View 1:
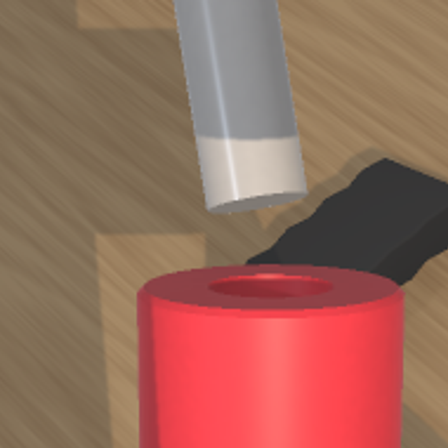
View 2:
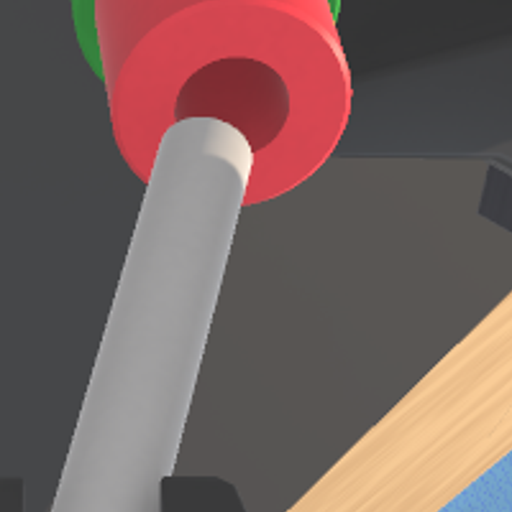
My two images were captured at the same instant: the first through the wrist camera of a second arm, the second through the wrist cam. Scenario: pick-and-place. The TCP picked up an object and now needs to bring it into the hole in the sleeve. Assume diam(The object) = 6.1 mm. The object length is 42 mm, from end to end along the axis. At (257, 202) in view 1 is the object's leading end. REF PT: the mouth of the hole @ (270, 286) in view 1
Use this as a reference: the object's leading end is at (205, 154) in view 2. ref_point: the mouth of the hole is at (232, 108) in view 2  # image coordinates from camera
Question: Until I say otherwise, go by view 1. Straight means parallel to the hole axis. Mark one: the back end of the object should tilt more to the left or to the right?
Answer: right
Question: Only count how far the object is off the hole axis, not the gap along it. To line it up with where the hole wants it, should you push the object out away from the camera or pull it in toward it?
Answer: Pull in
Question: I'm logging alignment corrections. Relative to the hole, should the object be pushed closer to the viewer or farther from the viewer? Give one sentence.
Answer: It should be pushed closer to the viewer.
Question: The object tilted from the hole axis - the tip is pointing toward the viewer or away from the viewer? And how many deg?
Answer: 15 degrees toward
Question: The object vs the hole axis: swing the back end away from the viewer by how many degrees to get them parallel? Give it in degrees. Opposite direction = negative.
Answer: -15
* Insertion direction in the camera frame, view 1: [0.00, 0.94, 0.34]
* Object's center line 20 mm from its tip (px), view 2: (147, 365)
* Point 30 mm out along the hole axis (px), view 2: (295, 378)
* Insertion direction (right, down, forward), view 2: [-0.05, -0.68, 0.73]
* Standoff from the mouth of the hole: 4.6 mm
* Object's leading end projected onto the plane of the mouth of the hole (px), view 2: (197, 117)
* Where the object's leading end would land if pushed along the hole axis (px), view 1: (257, 279)
